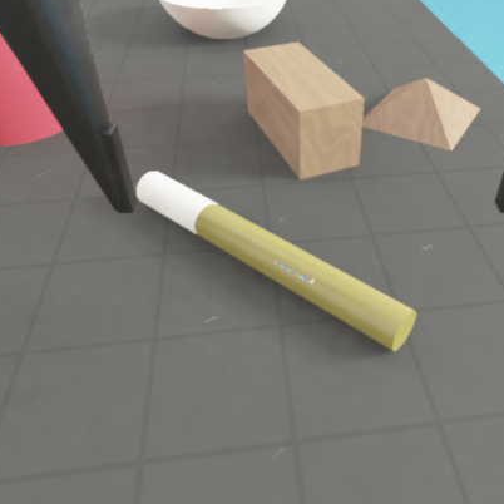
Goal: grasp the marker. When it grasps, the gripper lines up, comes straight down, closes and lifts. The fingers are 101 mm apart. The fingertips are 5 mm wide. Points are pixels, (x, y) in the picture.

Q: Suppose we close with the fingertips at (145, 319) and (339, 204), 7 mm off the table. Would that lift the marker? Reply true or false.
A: true
